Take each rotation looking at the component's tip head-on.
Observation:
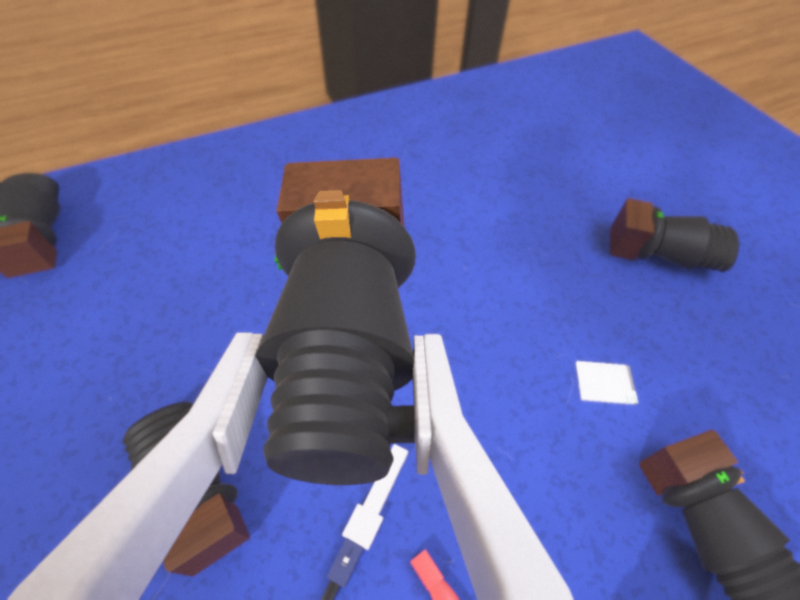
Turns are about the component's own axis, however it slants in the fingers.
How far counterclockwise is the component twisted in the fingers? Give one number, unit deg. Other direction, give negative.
-4.8
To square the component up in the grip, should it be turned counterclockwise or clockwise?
counterclockwise
